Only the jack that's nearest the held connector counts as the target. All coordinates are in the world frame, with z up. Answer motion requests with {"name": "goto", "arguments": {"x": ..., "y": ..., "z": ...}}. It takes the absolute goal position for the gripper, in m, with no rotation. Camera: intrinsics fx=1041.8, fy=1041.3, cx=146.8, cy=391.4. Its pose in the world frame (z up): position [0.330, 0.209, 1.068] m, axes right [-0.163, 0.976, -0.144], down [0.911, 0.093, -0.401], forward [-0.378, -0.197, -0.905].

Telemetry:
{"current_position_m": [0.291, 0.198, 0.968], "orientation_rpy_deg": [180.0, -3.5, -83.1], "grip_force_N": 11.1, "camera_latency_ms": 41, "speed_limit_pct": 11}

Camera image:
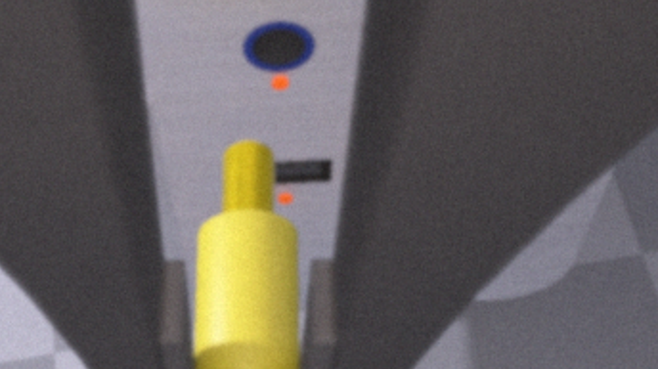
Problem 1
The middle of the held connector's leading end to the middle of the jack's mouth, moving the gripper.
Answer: {"name": "goto", "arguments": {"x": 0.277, "y": 0.200, "z": 0.968}}

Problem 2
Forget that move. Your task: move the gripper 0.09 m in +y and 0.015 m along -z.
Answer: {"name": "goto", "arguments": {"x": 0.291, "y": 0.288, "z": 0.953}}
